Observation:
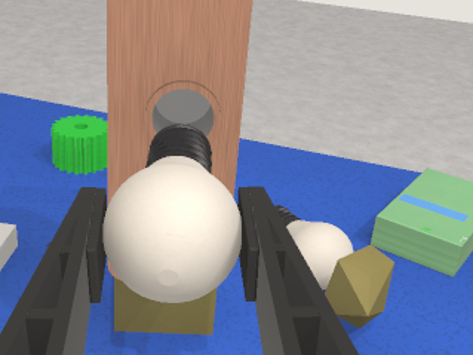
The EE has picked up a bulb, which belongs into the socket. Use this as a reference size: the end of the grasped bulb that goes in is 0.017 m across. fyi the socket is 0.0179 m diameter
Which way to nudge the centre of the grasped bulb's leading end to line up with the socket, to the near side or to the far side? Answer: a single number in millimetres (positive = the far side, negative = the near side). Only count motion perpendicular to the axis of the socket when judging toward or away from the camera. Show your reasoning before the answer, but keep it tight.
Leading end at (180, 150), socket at (182, 118)
Gap along the axis ≈ 17.6 mm
Pushed straight in, it lands at (180, 124)
Its miss has a component of 5.7 px to the far side
Scale that way ≈ 3.22 px/mm
Offset = 5.7 / 3.22 = 1.8 mm
=> -1.8
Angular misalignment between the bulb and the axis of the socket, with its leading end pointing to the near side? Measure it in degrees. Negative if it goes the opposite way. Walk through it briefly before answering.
If it were straight, the bulb would be seen about 25° from end-on
It's seen about 31° from end-on
Its tail end leans 31 - 25 = 6° to the far side, so its leading end points to the near side
=> 6
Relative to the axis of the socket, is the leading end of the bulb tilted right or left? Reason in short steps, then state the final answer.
Leading end at (180, 150)
50 mm back along its center line: (168, 271)
If it were straight, that would be at (179, 254)
The difference has a component of 11.1 px left
At about 4.81 px/mm, that's 11.1 / 4.81 = 2.3 mm
Its tail end leans asin(2.3 / 50) = 3° that way, so its leading end points right
=> right
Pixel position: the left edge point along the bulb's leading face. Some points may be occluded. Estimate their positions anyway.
(151, 149)
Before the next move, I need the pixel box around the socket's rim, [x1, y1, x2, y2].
[152, 89, 214, 146]
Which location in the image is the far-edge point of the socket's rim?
(182, 146)
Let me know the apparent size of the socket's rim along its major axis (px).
62
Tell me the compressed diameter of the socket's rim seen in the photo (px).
57
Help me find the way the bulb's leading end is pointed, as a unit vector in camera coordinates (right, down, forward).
[0.05, -0.57, 0.82]
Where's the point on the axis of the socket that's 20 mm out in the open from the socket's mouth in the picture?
(183, 148)
